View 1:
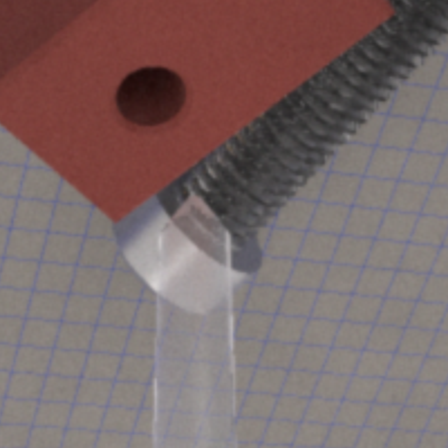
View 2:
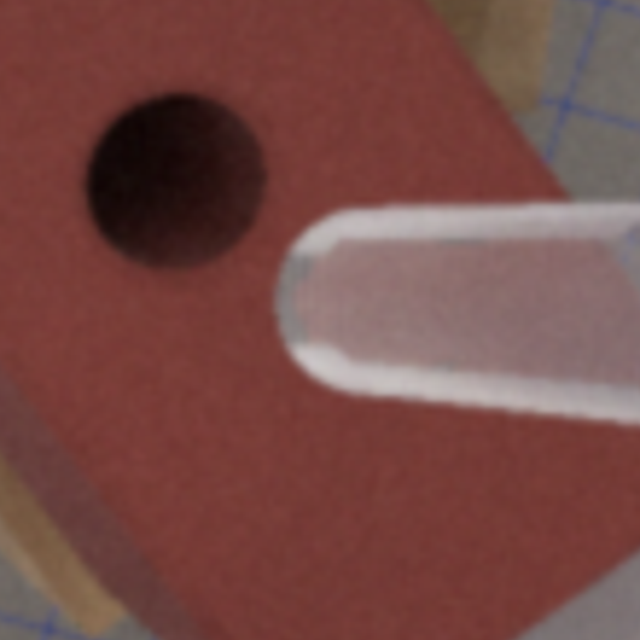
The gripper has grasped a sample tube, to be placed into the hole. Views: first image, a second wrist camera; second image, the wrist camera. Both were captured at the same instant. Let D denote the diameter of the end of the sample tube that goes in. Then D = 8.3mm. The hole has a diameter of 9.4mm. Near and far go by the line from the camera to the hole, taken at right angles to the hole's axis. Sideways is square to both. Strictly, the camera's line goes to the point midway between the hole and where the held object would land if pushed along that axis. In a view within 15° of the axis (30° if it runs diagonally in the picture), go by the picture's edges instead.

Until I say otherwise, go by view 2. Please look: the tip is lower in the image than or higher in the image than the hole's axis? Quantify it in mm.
Lower, 1.8 mm
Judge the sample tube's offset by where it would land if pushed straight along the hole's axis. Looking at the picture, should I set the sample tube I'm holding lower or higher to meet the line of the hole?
higher
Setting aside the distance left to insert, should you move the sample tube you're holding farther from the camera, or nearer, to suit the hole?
Nearer
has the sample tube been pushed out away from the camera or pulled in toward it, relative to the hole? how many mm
pushed out away from the camera, 1.0 mm
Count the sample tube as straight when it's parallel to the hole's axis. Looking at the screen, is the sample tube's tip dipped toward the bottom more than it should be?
Yes
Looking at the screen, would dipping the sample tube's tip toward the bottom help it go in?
No
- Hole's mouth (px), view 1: [151, 100]
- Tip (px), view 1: [194, 203]
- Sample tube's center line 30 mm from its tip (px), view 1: [194, 374]
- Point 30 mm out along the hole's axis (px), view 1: [186, 242]
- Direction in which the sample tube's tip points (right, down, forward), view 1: [0.00, -0.60, 0.80]
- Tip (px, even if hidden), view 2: [314, 298]
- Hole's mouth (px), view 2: [180, 184]
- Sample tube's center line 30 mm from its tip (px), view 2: [560, 309]
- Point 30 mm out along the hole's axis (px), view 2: [366, 280]
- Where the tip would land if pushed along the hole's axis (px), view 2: [179, 224]
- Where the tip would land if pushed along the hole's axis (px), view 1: [167, 98]
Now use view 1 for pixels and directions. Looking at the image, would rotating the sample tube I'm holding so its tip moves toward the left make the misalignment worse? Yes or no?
No
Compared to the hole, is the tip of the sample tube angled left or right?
Right.
